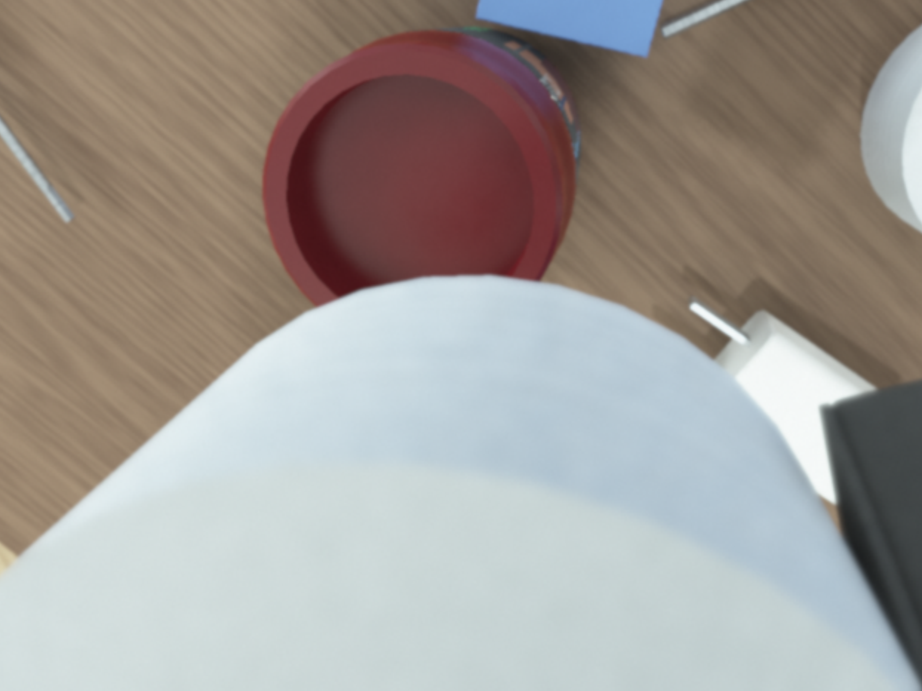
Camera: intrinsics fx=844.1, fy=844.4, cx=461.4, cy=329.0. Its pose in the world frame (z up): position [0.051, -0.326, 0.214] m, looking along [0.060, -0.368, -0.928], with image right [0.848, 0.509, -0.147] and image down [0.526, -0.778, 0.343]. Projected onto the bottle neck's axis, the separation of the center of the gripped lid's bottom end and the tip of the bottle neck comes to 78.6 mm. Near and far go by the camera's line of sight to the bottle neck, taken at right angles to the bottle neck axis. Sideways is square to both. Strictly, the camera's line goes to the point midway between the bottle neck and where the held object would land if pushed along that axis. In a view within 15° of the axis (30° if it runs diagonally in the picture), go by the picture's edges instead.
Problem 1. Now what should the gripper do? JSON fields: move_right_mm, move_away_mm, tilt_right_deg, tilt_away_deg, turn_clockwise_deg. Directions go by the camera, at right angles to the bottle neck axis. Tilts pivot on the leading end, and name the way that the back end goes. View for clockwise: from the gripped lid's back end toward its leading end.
{"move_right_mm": -26.9, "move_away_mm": -4.3, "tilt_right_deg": 0, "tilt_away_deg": 2, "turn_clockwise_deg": 0}
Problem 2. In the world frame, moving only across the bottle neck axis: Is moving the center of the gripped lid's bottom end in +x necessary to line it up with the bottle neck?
no
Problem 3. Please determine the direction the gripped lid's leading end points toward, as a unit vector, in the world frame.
[0.01, -0.04, -1.00]
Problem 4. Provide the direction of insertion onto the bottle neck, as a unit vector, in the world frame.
[0.00, 0.00, -1.00]
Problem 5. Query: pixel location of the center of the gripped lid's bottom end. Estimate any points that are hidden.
(479, 600)
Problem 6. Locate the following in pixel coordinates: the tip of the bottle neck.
(407, 206)
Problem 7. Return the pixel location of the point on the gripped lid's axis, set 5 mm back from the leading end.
(472, 640)
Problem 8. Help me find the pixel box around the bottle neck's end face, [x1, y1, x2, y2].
[266, 51, 555, 343]
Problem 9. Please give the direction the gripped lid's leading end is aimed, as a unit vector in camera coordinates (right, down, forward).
[0.14, -0.31, 0.94]
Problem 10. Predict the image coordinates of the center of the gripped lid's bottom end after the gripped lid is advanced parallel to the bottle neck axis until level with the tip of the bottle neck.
(539, 301)
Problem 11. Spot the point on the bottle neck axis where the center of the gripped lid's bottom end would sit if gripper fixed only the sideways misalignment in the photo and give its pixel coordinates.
(202, 411)
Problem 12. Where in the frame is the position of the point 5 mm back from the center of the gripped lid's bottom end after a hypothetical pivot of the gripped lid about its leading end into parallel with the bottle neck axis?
(471, 642)
